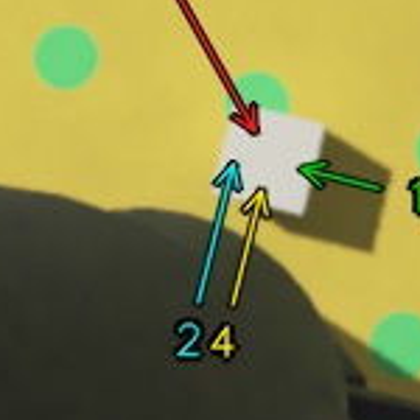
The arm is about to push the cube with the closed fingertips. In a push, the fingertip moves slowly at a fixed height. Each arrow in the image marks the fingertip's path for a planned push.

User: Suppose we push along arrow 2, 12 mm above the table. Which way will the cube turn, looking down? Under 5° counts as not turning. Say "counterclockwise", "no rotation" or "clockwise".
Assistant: clockwise
